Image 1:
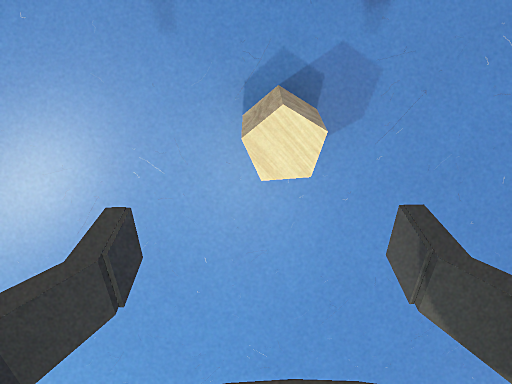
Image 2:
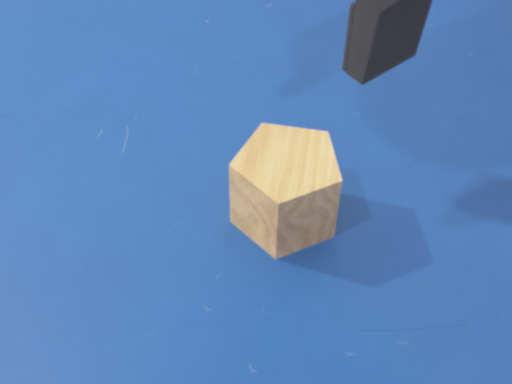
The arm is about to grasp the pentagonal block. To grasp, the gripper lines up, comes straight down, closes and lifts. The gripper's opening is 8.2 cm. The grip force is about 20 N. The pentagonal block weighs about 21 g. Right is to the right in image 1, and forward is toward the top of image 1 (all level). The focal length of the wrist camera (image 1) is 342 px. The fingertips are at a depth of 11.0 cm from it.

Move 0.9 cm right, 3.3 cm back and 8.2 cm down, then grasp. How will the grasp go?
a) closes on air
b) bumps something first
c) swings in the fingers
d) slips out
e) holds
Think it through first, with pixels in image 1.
Open fingertips: (203, 186) and (345, 185)
Their height above the table: 1.4 cm
Way in: clear.
Between the pads: nothing. They close 0.4 cm to the side of it.
Answer: a
